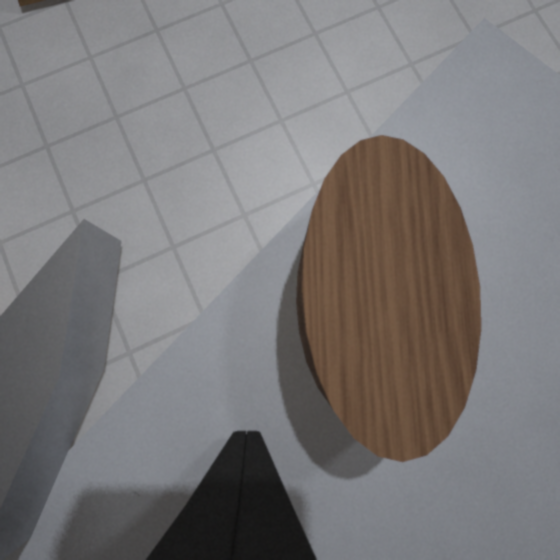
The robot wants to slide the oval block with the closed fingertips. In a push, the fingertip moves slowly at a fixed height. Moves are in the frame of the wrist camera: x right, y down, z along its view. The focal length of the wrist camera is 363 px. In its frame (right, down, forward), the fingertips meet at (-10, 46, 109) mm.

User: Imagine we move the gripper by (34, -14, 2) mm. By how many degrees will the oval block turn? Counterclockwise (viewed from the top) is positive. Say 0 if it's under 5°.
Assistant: 15
